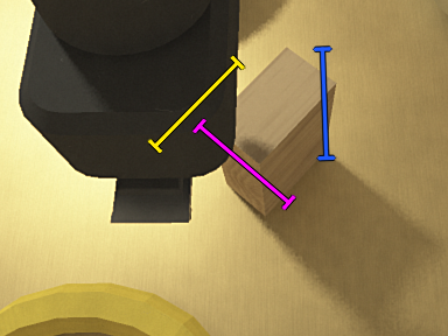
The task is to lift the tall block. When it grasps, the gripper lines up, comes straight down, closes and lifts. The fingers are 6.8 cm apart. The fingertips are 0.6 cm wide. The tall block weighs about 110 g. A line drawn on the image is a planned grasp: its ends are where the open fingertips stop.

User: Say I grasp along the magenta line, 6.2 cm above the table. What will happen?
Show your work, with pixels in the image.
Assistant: Open fingertips: (199, 125) and (288, 202)
Way in: clear.
The fingers overlap it by 2.8 cm from their tips.
Width at the pads: 3.4 cm
Once gripped, the pads press on it head-on.
Weight: about 110 g
Center of mass: (275, 139), 3.0 cm horizontally from the middle of where it's gripped
The pads can hold that.
Answer: It's held firmly, and lifts cleanly.
